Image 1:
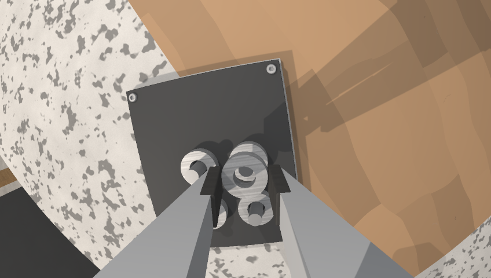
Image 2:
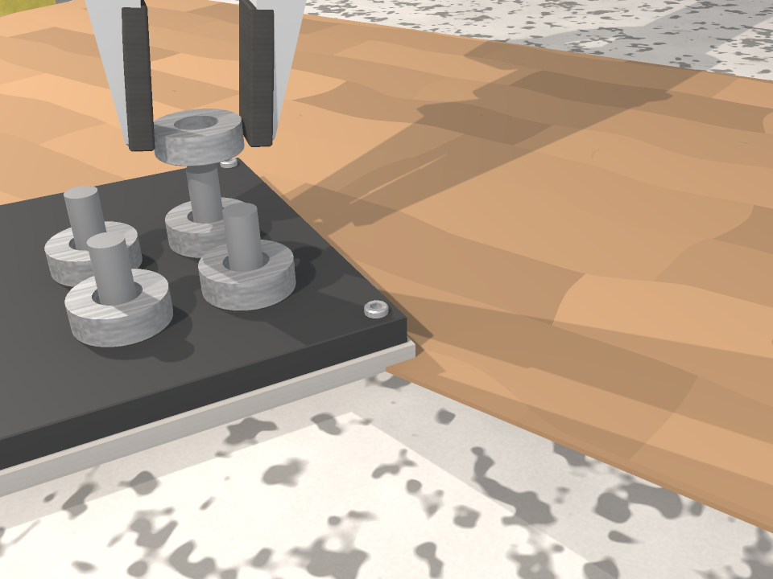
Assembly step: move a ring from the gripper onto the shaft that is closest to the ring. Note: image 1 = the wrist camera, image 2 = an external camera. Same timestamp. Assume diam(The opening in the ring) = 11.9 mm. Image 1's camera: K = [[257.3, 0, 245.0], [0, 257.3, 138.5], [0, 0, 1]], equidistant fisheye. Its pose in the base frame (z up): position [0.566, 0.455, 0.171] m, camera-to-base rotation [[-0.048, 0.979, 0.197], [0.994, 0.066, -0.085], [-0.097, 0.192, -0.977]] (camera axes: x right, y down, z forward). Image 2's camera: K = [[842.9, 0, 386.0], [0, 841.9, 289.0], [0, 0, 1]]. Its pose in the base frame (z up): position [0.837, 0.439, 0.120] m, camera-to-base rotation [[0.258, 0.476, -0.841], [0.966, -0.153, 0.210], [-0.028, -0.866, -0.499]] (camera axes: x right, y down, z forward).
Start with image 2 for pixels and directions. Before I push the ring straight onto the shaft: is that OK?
Yes. It's lined up and straight, so push it straight on.
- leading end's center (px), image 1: [245, 172]
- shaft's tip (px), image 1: [245, 169]
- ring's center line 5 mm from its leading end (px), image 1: [244, 175]
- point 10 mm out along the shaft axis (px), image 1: [244, 175]
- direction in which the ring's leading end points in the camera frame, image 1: [0.09, -0.19, 0.98]
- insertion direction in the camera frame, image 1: [0.10, -0.19, 0.98]
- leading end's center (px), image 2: [200, 150]
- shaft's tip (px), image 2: [201, 167]
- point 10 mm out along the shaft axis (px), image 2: [196, 133]
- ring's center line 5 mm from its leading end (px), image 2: [197, 132]
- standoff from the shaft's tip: 5.0 mm
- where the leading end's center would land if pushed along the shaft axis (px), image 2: [202, 167]
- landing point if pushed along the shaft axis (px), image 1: [246, 169]
